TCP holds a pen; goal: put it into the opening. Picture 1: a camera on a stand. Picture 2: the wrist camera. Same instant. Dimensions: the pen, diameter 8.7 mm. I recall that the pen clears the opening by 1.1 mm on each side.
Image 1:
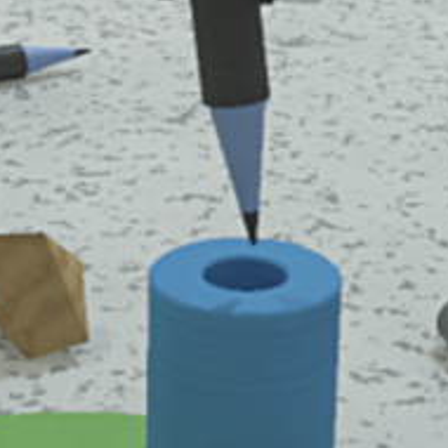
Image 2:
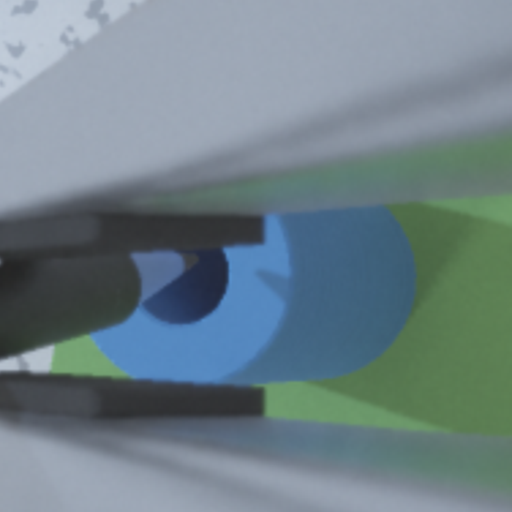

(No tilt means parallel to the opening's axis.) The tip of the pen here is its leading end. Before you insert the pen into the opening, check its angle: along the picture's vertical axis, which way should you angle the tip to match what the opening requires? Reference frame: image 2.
Down
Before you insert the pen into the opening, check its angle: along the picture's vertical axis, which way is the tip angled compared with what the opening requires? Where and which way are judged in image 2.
Up
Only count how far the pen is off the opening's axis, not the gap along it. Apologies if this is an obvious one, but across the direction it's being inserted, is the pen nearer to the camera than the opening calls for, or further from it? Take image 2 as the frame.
nearer
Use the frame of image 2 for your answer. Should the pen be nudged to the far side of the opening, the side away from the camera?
Yes
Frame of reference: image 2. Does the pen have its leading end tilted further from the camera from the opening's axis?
no
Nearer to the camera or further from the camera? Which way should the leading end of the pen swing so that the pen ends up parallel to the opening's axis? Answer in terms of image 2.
further
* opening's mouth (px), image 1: (245, 273)
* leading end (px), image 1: (253, 245)
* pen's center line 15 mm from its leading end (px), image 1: (240, 128)
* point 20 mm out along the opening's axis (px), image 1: (249, 125)
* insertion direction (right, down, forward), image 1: [-0.02, 0.95, 0.32]
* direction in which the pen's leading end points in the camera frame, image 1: [0.12, 0.97, 0.22]
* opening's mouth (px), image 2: (178, 274)
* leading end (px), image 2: (194, 259)
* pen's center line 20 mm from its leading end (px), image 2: (94, 285)
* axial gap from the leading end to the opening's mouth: 6 mm
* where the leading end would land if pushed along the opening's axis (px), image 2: (216, 260)
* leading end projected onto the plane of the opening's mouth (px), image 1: (252, 287)
